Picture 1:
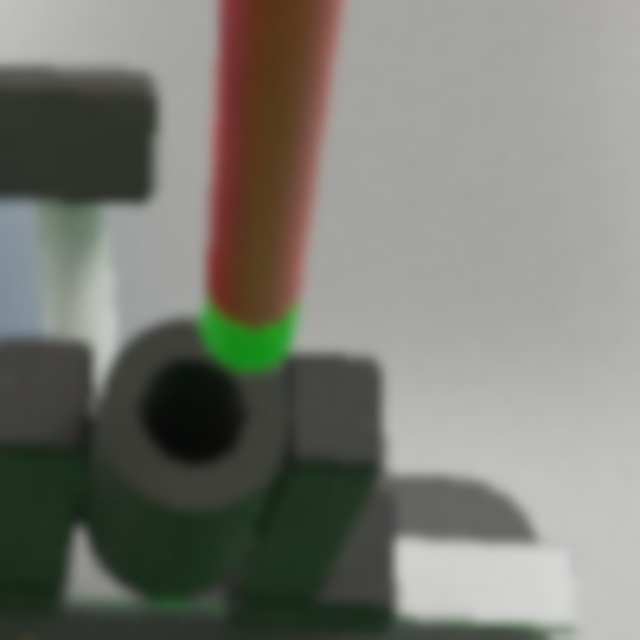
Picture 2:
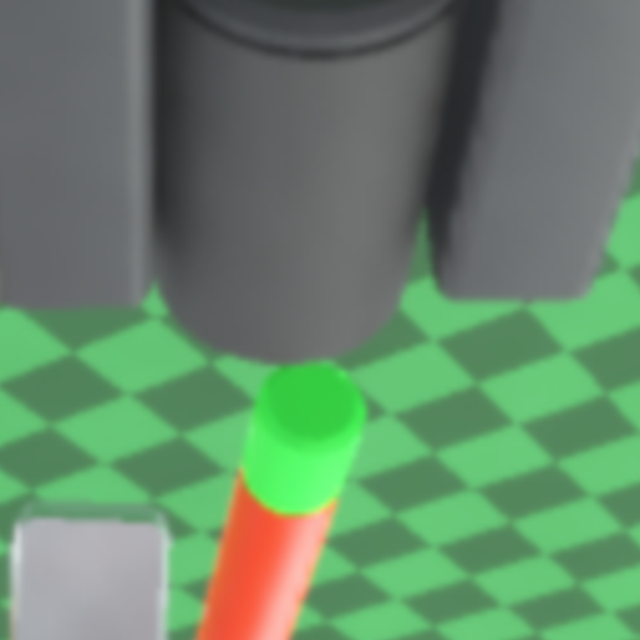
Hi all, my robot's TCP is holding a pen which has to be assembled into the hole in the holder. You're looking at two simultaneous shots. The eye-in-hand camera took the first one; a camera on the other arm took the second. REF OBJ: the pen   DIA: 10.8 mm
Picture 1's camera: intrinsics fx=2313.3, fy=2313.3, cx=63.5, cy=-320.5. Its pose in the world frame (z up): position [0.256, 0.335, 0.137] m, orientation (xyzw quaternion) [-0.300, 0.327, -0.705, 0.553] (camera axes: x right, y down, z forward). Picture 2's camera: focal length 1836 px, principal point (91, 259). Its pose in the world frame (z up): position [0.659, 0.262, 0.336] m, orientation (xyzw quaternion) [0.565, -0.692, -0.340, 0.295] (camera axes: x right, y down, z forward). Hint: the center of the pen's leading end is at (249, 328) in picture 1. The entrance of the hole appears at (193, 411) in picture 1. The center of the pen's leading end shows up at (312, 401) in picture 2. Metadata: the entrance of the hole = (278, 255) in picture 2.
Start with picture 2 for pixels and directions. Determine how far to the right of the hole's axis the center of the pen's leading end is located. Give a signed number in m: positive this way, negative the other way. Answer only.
0.0048

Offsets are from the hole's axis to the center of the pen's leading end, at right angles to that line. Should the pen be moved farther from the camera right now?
Yes
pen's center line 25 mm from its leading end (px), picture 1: (257, 246)
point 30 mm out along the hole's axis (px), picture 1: (217, 322)
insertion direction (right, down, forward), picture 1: [-0.04, 0.58, 0.81]
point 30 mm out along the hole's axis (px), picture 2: (261, 421)
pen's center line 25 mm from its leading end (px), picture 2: (278, 514)
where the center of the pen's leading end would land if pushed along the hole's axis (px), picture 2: (330, 279)
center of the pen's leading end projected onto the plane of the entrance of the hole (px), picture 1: (229, 390)

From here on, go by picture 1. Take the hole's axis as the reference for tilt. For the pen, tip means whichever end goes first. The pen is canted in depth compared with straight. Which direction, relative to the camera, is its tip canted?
Away from the camera

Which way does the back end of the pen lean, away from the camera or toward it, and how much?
Toward the camera, 2 degrees.
